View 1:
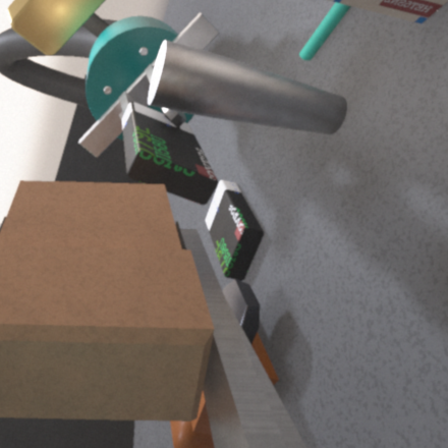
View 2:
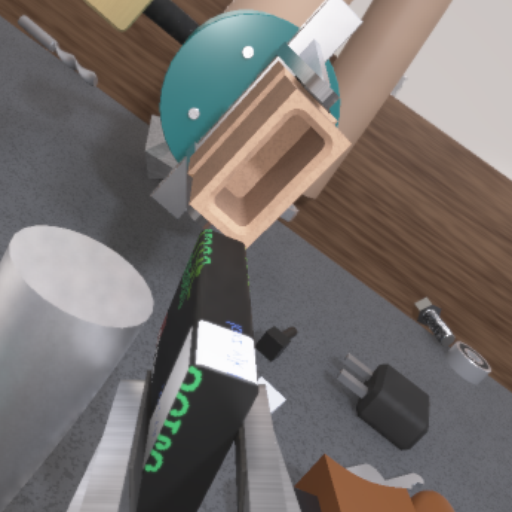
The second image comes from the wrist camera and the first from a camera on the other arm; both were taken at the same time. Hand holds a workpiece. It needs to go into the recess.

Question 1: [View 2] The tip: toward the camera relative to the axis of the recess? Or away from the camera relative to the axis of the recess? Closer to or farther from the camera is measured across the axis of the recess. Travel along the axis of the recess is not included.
Away

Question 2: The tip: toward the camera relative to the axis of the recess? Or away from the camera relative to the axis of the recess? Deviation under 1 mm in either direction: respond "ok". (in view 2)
Away

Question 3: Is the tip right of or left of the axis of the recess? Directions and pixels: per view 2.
Left

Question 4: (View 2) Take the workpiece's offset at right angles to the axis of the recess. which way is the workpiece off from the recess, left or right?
left

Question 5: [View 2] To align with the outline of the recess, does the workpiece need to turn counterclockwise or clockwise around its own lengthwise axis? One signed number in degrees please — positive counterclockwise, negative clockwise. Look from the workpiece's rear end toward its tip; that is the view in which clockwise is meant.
-20

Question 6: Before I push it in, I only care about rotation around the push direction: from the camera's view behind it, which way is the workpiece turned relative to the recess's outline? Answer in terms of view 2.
Counterclockwise

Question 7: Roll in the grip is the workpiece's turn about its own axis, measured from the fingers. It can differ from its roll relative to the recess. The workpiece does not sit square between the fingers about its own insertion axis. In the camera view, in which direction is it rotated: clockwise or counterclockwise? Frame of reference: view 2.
Clockwise

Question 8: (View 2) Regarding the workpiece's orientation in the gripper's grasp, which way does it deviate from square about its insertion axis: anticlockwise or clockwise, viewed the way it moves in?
Clockwise

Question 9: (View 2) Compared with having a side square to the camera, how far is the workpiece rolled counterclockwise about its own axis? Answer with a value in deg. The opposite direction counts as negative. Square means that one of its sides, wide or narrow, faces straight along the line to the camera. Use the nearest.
-18
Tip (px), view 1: [173, 179]
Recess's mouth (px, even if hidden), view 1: [91, 213]
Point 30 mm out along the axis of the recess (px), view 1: [93, 171]
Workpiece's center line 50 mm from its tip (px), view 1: [159, 132]
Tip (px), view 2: [200, 292]
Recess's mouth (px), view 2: [268, 174]
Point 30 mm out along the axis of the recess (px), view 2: [277, 206]
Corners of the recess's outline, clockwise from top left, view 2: [296, 112], [329, 145], [243, 232], [210, 203]
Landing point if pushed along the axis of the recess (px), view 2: [203, 251]
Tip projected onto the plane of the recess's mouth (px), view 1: [186, 220]
